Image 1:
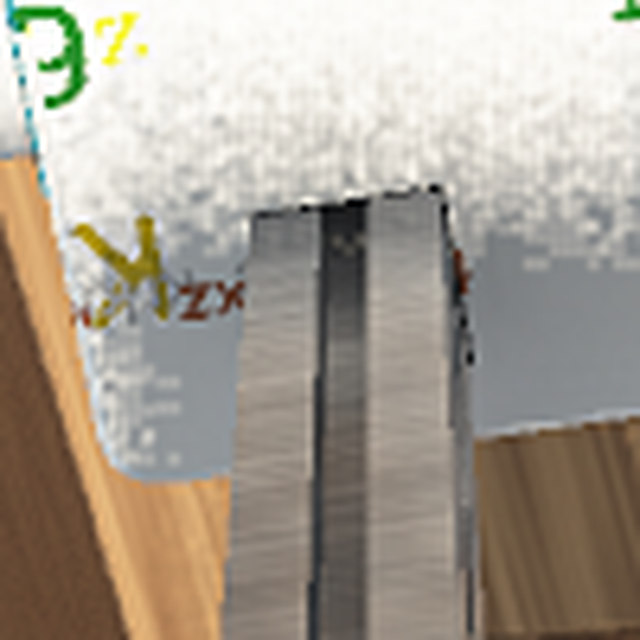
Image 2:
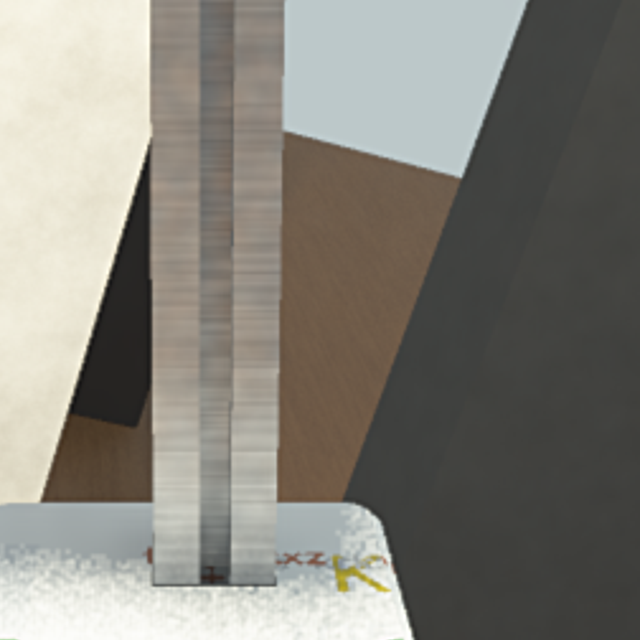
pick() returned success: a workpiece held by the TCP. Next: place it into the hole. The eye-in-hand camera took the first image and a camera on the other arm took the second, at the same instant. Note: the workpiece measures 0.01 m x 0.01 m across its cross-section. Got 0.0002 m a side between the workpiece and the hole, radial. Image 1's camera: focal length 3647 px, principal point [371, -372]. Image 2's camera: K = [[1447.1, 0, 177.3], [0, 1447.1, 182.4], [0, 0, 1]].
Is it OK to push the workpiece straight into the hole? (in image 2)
Yes. It's lined up and straight, so slide it straight in.

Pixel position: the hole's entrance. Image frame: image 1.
[361, 289]

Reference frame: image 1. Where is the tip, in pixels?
[360, 290]

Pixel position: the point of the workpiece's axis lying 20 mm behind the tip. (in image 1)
[359, 476]

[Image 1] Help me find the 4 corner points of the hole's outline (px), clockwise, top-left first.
[246, 214], [443, 185], [473, 363], [280, 392]

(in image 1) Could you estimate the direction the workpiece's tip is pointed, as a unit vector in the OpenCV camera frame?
[0.00, -0.27, 0.96]

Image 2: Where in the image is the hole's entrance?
[212, 554]

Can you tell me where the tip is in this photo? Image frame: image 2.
[213, 552]

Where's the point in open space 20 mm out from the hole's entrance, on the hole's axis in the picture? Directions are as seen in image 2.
[214, 337]

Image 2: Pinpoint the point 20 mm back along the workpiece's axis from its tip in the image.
[214, 335]

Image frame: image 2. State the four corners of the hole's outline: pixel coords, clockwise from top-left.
[153, 524], [269, 524], [277, 586], [151, 586]

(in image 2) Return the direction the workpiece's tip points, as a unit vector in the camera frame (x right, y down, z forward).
[0.00, 0.96, 0.27]

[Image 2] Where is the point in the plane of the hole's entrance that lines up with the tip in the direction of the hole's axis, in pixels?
[213, 554]

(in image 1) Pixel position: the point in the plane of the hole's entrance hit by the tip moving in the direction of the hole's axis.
[360, 288]
